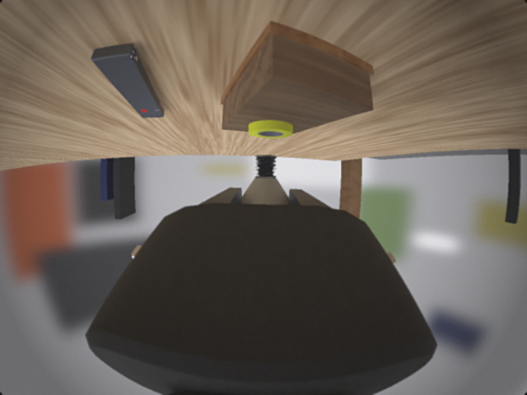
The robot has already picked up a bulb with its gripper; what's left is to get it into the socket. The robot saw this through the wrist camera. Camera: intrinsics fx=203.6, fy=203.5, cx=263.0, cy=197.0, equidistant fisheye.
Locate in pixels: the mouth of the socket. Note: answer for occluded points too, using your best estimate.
[270, 134]
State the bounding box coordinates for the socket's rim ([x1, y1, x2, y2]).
[257, 131, 283, 136]
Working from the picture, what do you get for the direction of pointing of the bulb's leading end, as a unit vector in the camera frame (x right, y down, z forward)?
[0.02, -1.00, -0.10]
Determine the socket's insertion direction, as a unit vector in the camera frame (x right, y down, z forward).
[0.02, -1.00, -0.10]
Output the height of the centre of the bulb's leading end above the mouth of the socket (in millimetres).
11 mm
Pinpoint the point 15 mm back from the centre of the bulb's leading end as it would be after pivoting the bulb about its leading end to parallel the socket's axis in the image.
[265, 183]
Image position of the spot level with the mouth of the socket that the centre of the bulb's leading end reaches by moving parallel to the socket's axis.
[266, 135]
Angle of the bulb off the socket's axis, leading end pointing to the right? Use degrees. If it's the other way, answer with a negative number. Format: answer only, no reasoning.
0
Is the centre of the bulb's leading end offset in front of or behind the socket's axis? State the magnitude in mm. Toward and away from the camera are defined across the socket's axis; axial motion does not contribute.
Hard to tell from this view: somewhere between 4 mm in front and 6 mm behind. I'd look again from closer, or from another side.
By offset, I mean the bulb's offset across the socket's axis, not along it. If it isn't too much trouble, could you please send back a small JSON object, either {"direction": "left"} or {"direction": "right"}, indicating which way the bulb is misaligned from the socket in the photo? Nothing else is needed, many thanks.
{"direction": "left"}
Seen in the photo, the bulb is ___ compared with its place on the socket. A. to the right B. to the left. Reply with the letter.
B
